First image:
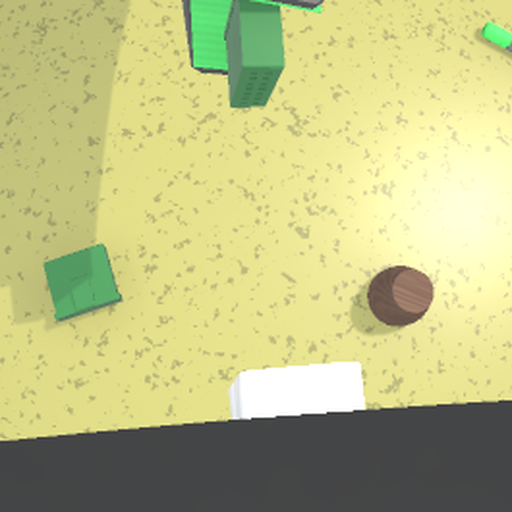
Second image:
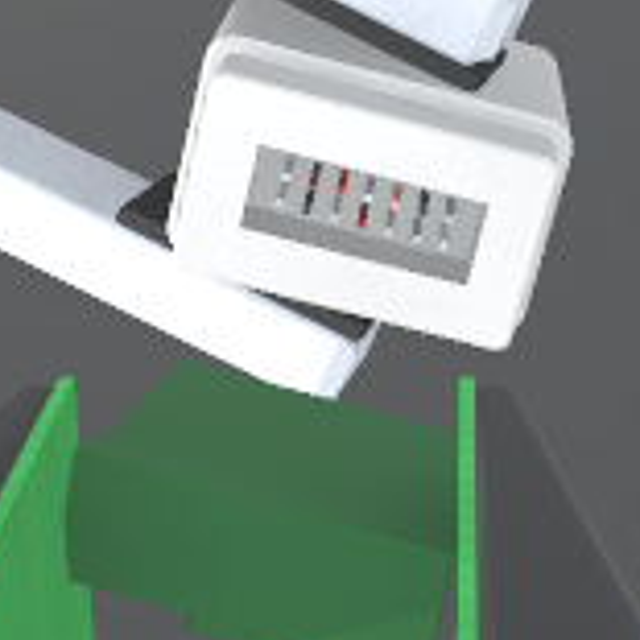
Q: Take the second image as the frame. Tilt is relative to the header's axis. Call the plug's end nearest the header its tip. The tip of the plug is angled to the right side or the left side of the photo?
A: It is angled to the right side.
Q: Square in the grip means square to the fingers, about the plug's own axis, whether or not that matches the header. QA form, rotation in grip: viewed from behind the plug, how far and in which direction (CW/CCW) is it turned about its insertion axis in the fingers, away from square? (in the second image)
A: 13° CW
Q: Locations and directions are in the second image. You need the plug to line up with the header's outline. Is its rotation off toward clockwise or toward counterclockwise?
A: It's off toward counterclockwise.
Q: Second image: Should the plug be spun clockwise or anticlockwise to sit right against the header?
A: clockwise
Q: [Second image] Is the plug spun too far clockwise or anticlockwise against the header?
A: anticlockwise
